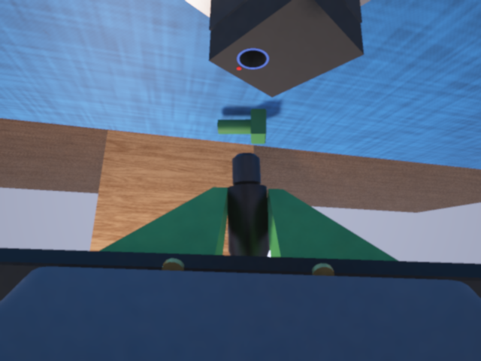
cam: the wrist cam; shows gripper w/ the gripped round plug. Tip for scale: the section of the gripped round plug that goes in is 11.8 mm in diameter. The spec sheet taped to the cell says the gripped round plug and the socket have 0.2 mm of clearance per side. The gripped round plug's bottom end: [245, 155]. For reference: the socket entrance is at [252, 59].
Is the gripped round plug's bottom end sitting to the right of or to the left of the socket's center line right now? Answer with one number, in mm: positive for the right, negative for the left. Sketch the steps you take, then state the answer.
Tip at [245, 155], socket at [252, 59]
Gap along the axis ≈ 43.0 mm
Pushed straight in, it lands at [247, 67]
Its miss has a component of 5.6 px to the left
Scale that way ≈ 2.21 px/mm
Offset = 5.6 / 2.21 = 2.5 mm
So: -2.5

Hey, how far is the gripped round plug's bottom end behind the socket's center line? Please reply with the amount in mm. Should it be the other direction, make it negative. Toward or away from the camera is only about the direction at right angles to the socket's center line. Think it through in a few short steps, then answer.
Tip at [245, 155], socket at [252, 59]
Gap along the axis ≈ 43.0 mm
Pushed straight in, it lands at [247, 67]
Its miss has a component of 8.2 px away from the viewer
Scale that way ≈ 1.4 px/mm
Offset = 8.2 / 1.4 = 5.9 mm
So: +5.9

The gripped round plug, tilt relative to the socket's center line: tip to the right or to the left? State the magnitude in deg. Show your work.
Tip at [245, 155]
30 mm back along its center line: [248, 227]
If it were straight, that would be at [244, 227]
The difference has a component of 3.7 px to the right
At about 2.51 px/mm, that's 3.7 / 2.51 = 1.5 mm
Its tail end leans asin(1.5 / 30) = 3° that way, so its tip points to the left
So: 3 deg left
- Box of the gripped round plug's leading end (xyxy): [236, 152, 255, 158]
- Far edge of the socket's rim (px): [252, 67]
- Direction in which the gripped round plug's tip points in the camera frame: [-0.03, -0.97, 0.23]
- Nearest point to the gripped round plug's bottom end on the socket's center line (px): [251, 150]
